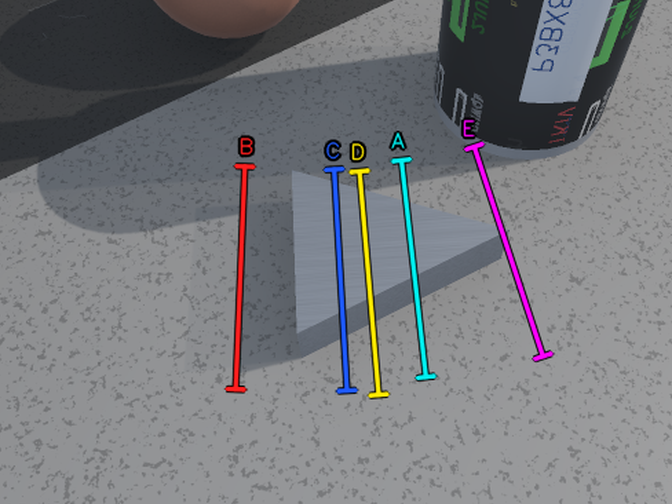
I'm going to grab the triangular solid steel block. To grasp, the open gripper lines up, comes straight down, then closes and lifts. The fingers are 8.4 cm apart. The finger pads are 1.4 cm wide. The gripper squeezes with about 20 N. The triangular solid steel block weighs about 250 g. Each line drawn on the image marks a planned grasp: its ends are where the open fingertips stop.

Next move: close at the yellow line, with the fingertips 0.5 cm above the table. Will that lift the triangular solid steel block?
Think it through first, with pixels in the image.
Open fingertips: (359, 171) and (378, 394)
Way in: clear.
The fingers overlap it by 1.1 cm from their tips.
Width at the pads: 4.6 cm
Once gripped, the pads press on it about 25° from head-on.
Weight: about 250 g
Center of mass: (367, 254), 0.0 cm horizontally from the middle of where it's gripped
The pads can hold that.
Answer: Yes
